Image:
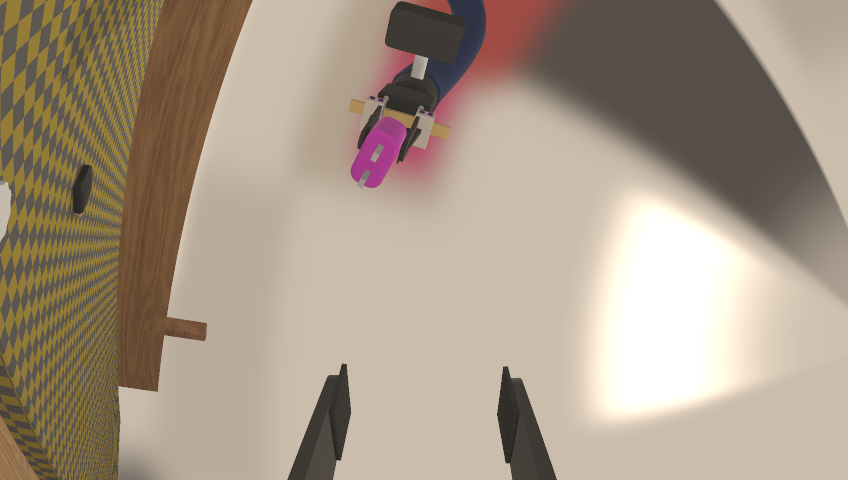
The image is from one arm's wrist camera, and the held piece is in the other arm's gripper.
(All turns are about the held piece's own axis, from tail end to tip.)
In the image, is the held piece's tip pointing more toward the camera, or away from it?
toward

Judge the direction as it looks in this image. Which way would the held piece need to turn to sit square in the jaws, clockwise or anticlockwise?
anticlockwise
